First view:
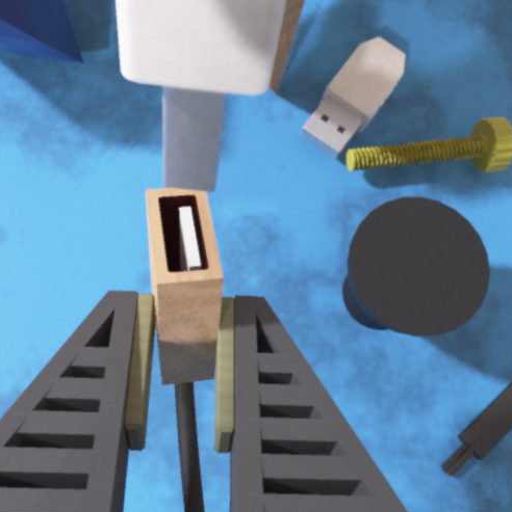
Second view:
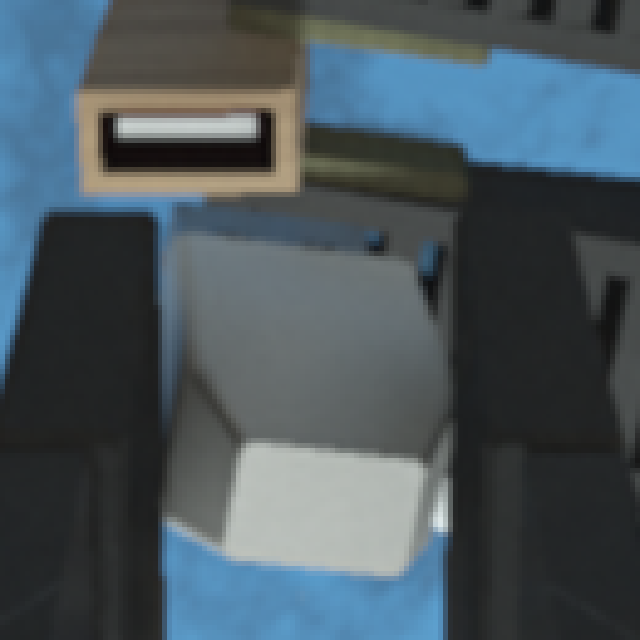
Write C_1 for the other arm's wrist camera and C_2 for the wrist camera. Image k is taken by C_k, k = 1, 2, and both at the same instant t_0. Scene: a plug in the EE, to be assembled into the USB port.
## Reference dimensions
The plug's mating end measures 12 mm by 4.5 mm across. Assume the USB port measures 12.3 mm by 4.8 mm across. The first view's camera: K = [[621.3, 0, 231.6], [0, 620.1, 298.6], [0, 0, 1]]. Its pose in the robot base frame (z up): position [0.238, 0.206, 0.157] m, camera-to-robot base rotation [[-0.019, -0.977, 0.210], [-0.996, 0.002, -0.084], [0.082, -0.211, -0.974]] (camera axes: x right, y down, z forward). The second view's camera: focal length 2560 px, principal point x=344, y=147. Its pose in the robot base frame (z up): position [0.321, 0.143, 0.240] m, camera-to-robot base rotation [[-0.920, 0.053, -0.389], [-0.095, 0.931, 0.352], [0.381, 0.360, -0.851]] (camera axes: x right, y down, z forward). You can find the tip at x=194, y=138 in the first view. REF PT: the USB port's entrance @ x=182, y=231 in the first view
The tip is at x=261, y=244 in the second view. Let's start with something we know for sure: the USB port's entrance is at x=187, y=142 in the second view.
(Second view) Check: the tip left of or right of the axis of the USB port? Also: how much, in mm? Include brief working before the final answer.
Tip at x=261, y=244, USB port at x=187, y=142
Gap along the axis ≈ 19.1 mm
Pushed straight in, it lands at x=276, y=137
Its miss has a component of 86.8 px right
Scale that way ≈ 14.47 px/mm
Offset = 86.8 / 14.47 = 6.0 mm
=> 6.0 mm right
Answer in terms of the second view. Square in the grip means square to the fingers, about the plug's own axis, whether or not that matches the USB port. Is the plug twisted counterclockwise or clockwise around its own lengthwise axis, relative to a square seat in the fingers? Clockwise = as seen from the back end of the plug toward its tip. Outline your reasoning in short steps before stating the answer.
Across its tip, its midline runs from x=166, y=232 to x=356, y=256
Square in the fingers, that would run from x=165, y=248 to x=357, y=241
So it's rolled about 10° clockwise
=> Clockwise
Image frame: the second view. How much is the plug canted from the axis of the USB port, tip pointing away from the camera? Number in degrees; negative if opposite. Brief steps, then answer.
Tip at x=261, y=244
30 mm back along its center line: x=313, y=463
If it were straight, that would be at x=230, y=472
The difference has a component of 20.4 px toward the camera
At about 17.42 px/mm, that's 20.4 / 17.42 = 1.2 mm
Its back end leans asin(1.2 / 30) = 2° that way, so its tip points away from the camera
=> 2
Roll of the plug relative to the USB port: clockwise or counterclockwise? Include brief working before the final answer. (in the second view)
Across its tip, its midline runs from x=166, y=232 to x=356, y=256
Matched to the USB port, that would run from x=165, y=250 to x=357, y=238
So it's rolled about 12° clockwise
=> Clockwise
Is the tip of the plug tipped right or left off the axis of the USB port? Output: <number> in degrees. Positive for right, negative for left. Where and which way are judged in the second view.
-8
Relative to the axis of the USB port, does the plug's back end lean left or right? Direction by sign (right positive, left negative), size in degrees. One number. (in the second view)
8
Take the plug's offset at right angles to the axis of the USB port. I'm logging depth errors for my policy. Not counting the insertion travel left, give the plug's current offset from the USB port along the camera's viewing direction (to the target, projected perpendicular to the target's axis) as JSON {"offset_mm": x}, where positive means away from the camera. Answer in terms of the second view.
{"offset_mm": -1.6}
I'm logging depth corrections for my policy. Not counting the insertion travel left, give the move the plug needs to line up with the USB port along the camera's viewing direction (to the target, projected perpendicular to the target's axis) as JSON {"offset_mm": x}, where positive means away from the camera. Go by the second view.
{"offset_mm": 1.6}
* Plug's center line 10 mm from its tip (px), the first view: x=200, y=46
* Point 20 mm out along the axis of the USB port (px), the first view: x=182, y=88
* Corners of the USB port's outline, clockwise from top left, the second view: x=97, y=110, x=275, y=109, x=277, y=174, x=100, y=175
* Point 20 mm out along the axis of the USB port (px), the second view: x=161, y=255
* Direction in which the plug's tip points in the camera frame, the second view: [-0.12, -0.34, 0.93]
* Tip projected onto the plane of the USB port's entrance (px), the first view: x=191, y=271
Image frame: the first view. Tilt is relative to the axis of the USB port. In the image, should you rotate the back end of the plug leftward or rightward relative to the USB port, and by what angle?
Leftward, 2°
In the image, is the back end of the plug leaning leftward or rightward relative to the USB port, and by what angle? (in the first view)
Rightward, 2°
